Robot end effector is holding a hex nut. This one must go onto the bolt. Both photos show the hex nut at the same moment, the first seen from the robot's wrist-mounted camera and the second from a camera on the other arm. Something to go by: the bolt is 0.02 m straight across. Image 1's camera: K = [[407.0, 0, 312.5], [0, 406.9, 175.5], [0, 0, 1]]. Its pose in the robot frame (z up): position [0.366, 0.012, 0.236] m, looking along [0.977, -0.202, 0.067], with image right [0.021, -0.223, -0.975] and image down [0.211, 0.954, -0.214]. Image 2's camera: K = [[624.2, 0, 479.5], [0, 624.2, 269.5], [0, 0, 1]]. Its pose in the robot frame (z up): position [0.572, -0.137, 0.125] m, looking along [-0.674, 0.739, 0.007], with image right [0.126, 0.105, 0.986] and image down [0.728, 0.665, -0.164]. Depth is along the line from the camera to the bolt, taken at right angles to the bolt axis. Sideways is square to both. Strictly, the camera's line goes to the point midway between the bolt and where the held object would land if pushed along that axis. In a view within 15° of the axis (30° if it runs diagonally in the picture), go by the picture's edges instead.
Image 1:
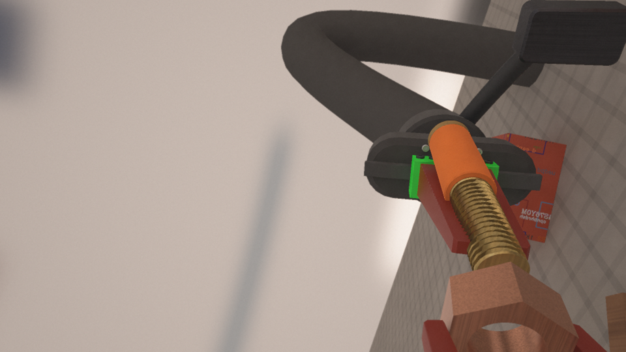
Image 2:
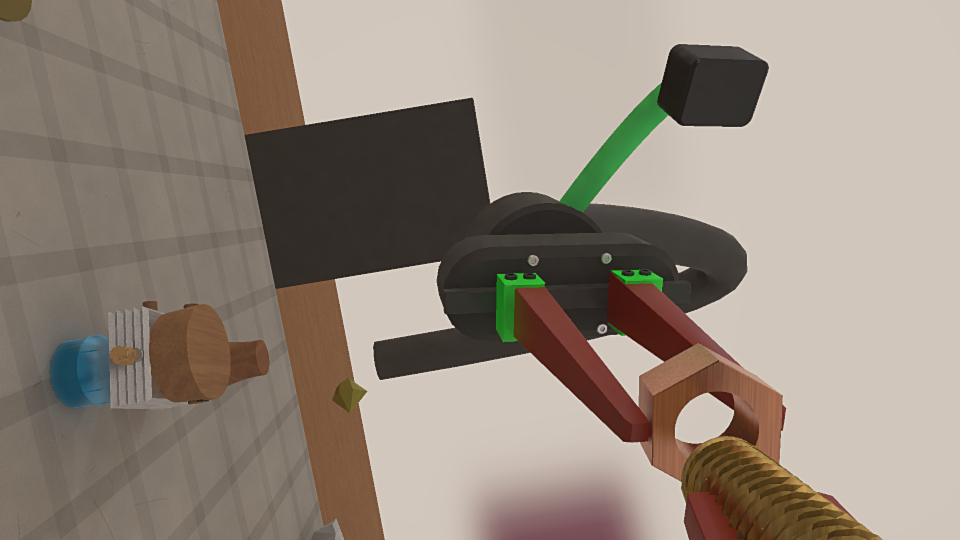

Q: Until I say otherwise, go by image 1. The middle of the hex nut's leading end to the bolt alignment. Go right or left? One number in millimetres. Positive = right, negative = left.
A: 5.5

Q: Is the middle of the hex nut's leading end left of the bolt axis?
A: Yes

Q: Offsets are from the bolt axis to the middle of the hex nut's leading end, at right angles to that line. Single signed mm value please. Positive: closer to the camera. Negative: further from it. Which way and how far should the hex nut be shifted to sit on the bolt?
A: -6.2

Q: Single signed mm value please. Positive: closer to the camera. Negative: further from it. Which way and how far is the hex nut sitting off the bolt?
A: 6.2

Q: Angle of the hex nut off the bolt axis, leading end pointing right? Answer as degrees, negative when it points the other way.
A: 4

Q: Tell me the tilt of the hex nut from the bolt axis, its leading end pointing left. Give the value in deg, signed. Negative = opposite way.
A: -4

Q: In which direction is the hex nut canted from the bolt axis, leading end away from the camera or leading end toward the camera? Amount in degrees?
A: Away, 5°

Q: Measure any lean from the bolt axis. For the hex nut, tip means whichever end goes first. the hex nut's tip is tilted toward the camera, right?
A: no
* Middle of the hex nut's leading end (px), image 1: [496, 306]
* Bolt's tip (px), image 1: [502, 272]
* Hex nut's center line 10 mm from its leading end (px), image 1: [502, 331]
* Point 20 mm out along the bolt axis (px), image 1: [519, 316]
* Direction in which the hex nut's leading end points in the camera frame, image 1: [0.23, -0.44, 0.87]
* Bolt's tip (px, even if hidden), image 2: [722, 477]
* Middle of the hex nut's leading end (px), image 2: [716, 431]
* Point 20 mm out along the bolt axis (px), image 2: [686, 444]
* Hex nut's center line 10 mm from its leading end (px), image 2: [704, 416]
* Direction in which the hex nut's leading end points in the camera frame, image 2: [-0.04, 0.13, -0.99]
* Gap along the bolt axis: 20.0 mm
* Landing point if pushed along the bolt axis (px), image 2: [756, 462]
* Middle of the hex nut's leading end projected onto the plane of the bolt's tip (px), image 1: [482, 264]

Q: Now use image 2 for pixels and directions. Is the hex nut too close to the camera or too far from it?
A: Too far

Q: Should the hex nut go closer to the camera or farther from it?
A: Closer
